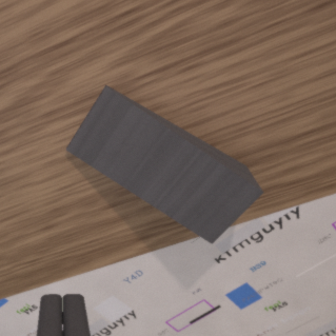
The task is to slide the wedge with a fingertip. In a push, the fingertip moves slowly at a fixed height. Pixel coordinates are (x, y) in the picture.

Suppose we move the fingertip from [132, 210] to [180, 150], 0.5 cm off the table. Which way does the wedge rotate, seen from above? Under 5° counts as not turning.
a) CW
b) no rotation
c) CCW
a

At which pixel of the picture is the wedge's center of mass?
[180, 175]

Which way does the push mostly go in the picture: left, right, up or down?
up
